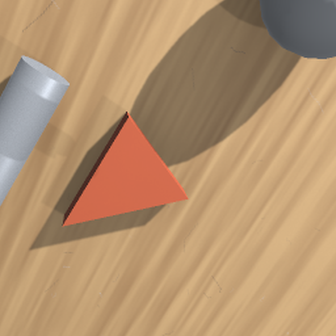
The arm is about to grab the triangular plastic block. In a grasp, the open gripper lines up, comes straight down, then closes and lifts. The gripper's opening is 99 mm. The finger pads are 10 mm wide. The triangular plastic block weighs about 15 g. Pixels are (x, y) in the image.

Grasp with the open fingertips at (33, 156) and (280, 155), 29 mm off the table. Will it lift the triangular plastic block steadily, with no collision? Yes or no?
No
